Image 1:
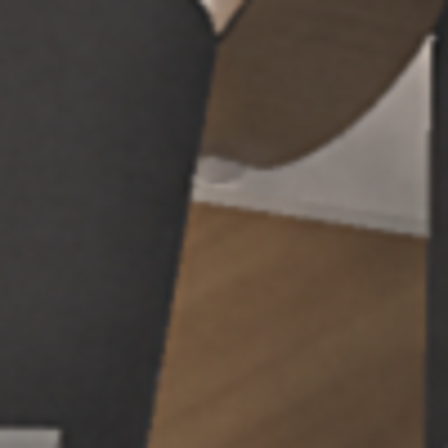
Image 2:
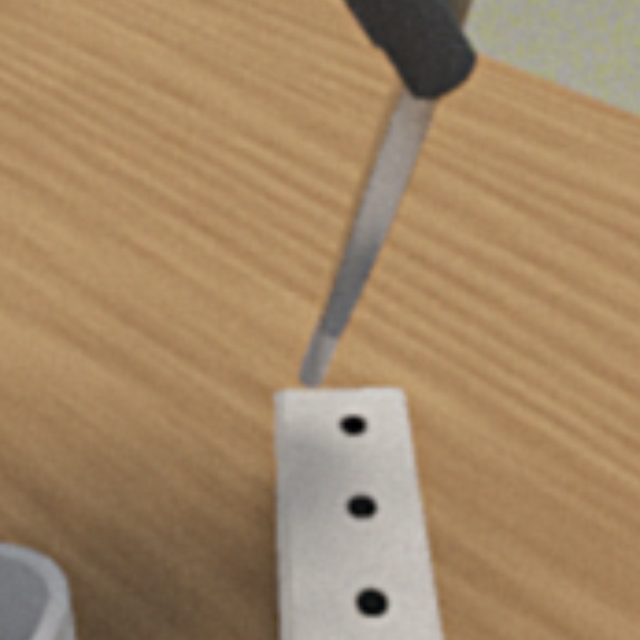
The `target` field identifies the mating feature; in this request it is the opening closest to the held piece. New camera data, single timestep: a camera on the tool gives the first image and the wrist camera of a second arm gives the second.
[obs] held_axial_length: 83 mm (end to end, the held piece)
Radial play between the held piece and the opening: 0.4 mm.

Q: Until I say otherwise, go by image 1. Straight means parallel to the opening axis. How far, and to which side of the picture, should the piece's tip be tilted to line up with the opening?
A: 7° to the right

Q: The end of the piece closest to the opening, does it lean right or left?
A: It leans left.

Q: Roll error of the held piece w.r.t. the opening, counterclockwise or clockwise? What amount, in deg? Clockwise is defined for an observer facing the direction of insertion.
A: clockwise, 4°

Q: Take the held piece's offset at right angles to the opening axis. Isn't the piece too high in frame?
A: No

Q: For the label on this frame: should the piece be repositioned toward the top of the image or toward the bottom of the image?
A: Top

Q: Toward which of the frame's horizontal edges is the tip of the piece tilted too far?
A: Toward the bottom edge

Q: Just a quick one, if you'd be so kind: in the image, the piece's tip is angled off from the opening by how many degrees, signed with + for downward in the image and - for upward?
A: +15°

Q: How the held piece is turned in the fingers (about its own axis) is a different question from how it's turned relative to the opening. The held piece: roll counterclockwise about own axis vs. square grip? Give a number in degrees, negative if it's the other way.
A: -10

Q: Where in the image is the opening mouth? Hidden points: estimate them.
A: (223, 58)

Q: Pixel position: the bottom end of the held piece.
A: (214, 157)

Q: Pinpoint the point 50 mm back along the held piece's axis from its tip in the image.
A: (292, 48)

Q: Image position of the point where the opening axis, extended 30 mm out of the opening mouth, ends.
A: (213, 95)

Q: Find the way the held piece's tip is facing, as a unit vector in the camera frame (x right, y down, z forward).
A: [-0.14, 0.23, 0.96]

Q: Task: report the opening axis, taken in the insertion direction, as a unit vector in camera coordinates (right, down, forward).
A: [-0.02, -0.03, 1.00]

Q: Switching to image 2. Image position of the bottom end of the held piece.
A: (310, 378)

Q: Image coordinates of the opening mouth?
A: (353, 425)

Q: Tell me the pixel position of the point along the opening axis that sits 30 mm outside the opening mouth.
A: (356, 271)

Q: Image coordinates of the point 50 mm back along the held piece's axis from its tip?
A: (406, 116)

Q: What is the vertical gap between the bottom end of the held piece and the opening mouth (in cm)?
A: 1.02 cm

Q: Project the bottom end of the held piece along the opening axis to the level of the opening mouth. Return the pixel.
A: (310, 428)

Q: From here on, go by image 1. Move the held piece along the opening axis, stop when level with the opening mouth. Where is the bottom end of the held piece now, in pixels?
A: (218, 140)
